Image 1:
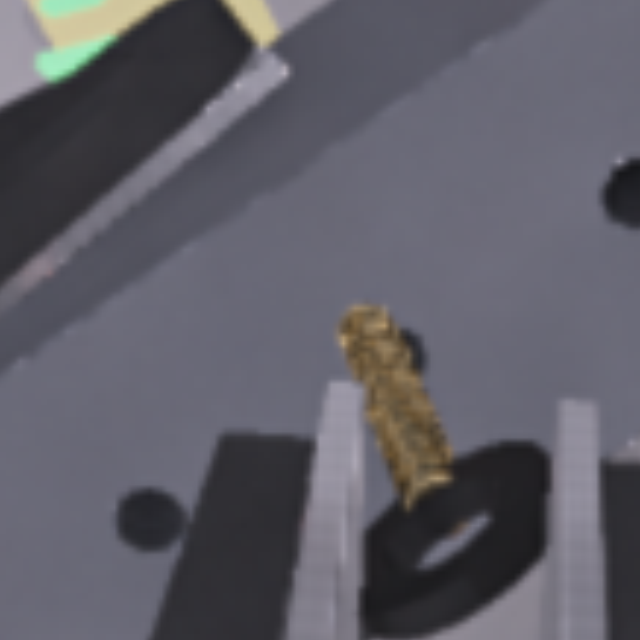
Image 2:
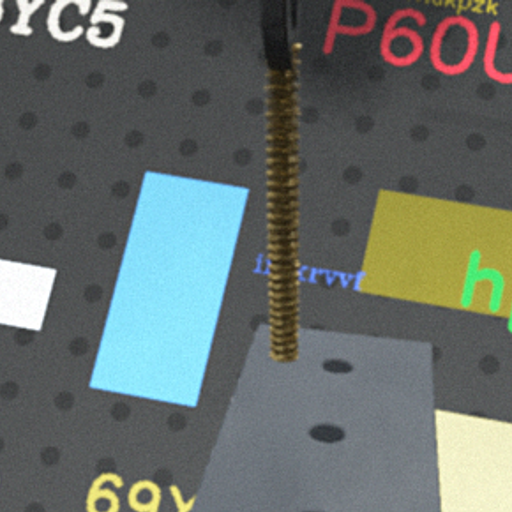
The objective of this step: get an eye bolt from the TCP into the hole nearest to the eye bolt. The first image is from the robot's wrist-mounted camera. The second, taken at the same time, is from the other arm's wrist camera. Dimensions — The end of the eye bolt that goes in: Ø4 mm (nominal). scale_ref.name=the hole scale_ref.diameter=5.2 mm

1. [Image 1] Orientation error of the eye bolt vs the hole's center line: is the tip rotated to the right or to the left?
left

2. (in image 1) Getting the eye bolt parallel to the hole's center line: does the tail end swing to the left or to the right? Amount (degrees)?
left, 2 deg

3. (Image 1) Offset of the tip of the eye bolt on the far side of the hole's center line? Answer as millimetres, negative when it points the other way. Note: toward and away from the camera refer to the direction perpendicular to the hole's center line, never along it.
-6.4

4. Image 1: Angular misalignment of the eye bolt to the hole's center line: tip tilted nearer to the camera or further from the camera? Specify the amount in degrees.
further, 2 deg

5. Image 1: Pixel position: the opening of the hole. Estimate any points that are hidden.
(390, 361)

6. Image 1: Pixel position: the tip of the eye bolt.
(366, 330)

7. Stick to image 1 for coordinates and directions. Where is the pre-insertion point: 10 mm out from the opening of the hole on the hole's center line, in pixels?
(405, 414)

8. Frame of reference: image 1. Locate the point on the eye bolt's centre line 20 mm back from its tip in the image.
(409, 434)

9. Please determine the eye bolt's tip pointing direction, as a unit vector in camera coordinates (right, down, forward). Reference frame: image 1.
[-0.24, -0.47, 0.85]

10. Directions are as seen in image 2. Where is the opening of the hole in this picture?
(327, 432)

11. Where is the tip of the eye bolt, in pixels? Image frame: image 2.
(284, 357)

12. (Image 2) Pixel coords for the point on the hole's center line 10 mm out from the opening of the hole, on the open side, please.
(330, 364)

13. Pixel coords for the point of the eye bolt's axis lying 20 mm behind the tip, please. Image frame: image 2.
(283, 181)

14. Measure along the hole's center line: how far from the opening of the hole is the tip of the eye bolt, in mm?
9.7 mm

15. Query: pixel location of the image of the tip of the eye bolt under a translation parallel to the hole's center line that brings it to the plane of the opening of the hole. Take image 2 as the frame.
(283, 423)

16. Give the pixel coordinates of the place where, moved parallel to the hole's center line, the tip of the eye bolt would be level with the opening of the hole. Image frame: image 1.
(353, 282)
